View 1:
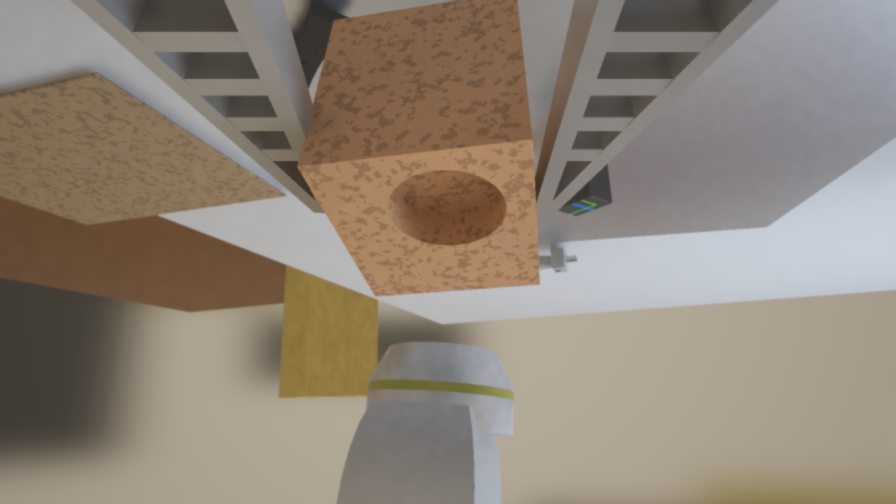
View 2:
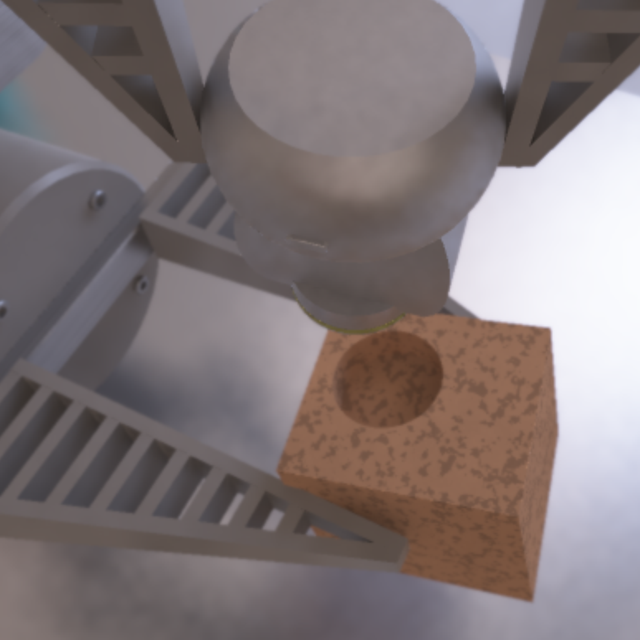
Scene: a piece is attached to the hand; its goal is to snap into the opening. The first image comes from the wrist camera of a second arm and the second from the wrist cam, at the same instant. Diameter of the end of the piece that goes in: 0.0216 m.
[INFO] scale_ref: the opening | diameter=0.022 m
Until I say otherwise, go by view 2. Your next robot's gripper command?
Swing the piece's rear end 9 deg left and 12 deg to the far side, pivoting on its tip. Then slide it straight in.
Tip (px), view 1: (443, 351)
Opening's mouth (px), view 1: (447, 211)
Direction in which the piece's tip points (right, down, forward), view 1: [0.06, -0.94, 0.34]
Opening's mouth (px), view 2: (387, 377)
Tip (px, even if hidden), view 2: (356, 291)
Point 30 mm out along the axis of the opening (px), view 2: (354, 283)
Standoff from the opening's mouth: 27.7 mm
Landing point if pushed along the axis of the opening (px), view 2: (386, 377)
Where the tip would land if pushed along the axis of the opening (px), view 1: (446, 210)
